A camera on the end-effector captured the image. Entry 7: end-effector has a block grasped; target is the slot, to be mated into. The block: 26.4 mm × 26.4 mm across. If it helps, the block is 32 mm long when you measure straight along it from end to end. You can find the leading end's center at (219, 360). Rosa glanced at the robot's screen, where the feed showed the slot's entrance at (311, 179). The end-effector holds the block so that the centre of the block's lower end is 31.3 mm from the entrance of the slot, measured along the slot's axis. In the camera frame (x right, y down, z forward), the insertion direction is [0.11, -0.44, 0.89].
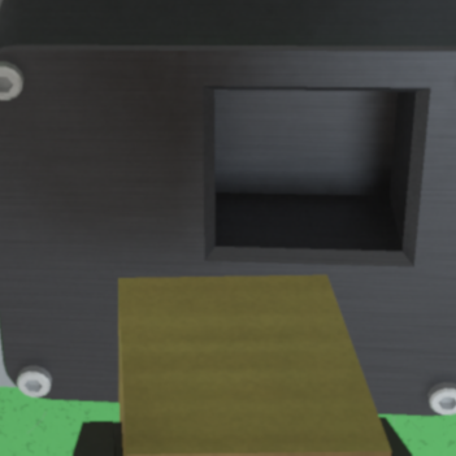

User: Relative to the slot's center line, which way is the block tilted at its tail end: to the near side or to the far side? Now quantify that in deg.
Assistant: near side, 6.3°

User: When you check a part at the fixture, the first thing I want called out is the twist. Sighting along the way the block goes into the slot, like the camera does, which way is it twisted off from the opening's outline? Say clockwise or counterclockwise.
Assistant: clockwise

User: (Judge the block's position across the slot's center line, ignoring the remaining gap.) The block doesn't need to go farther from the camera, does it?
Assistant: No, it doesn't.

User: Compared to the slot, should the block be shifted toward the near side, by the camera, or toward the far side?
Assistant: Toward the near side, 5.6 mm.
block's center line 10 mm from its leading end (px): (229, 413)
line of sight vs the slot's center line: 35.8°
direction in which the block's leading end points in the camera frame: [0.00, -0.32, 0.95]
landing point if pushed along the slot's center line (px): (219, 212)
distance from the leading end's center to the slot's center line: 15.4 mm
